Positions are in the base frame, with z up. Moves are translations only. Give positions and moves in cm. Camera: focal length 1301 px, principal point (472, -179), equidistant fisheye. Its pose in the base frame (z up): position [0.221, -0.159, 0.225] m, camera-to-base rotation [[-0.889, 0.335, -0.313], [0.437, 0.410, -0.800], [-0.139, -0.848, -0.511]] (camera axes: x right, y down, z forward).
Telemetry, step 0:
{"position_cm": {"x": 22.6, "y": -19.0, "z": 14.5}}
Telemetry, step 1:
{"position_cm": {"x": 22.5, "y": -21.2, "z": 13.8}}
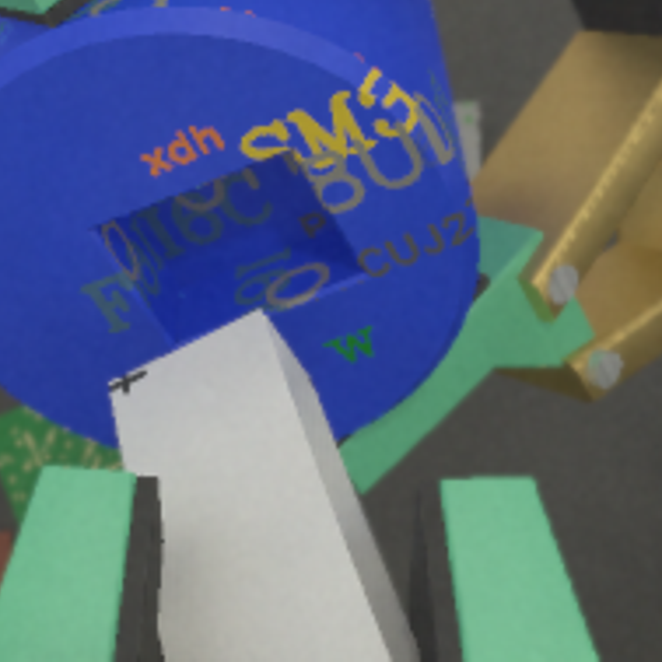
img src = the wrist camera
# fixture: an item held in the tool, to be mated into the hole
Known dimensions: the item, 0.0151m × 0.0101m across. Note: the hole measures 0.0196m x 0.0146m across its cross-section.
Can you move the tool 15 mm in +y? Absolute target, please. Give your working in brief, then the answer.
Now at {"x": 22.5, "y": -21.2, "z": 13.8}
Move by {"x": 0.0, "y": 1.5, "z": 0.0}
x: 22.5 + 0.0 = 22.5
y: -21.2 + 1.5 = -19.7
z: 13.8 + 0.0 = 13.8
Final answer: {"x": 22.5, "y": -19.7, "z": 13.8}
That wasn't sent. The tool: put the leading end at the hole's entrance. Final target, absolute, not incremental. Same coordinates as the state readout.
{"x": 21.9, "y": -21.9, "z": 14.4}
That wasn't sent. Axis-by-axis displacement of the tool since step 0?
{"x": -0.1, "y": -2.2, "z": -0.7}
